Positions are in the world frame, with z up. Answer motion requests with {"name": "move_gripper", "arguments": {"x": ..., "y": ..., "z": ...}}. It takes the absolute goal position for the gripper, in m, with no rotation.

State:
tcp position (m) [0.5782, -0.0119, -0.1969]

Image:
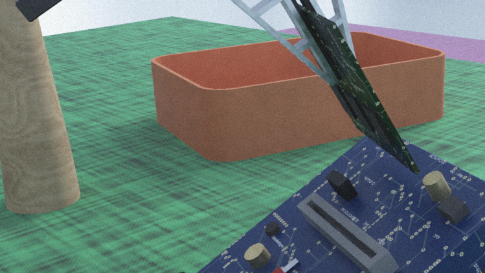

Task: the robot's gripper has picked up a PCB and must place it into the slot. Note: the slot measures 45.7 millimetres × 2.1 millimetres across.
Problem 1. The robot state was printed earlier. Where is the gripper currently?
[0.5782, -0.0119, -0.1969]
